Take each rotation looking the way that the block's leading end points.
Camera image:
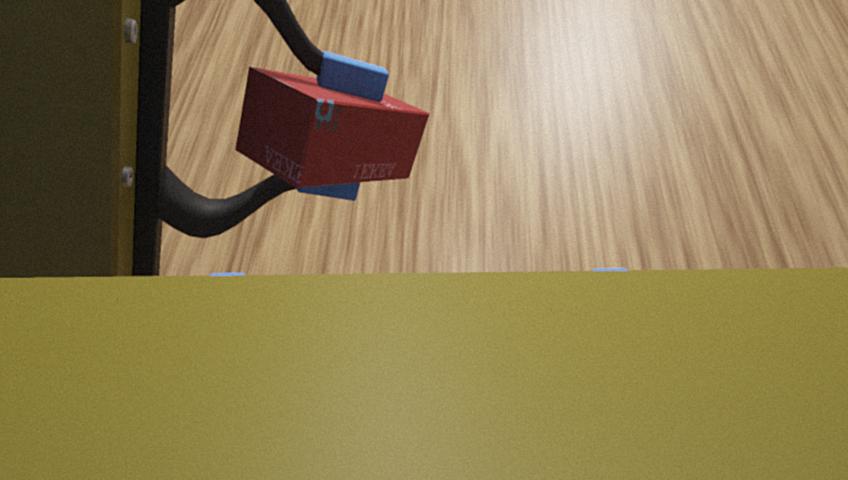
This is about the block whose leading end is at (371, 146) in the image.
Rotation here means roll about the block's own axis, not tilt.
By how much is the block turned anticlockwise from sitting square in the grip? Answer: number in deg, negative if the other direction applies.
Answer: 3
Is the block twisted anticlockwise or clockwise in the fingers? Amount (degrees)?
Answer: anticlockwise, 3°
